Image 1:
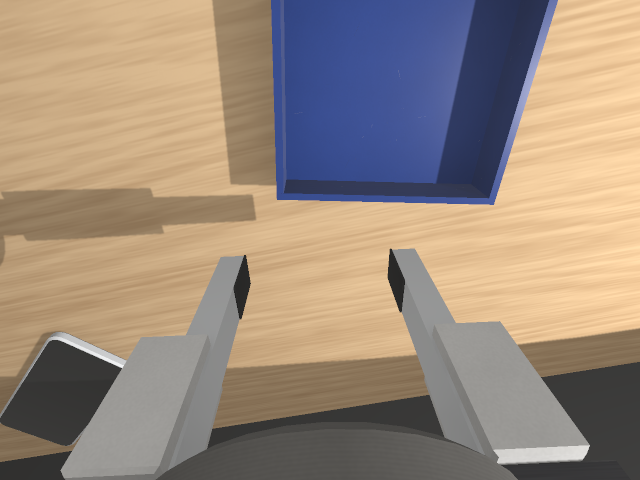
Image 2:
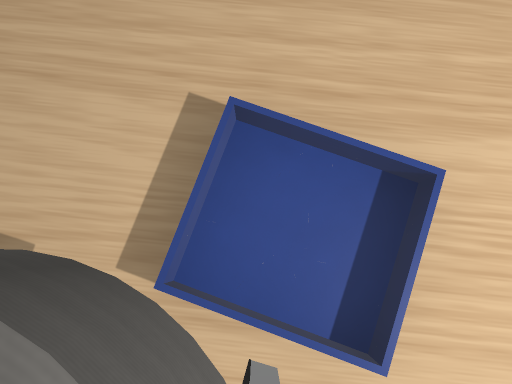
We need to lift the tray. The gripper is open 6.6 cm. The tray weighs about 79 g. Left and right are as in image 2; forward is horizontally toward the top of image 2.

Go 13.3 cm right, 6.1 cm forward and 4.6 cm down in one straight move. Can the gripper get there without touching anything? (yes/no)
yes
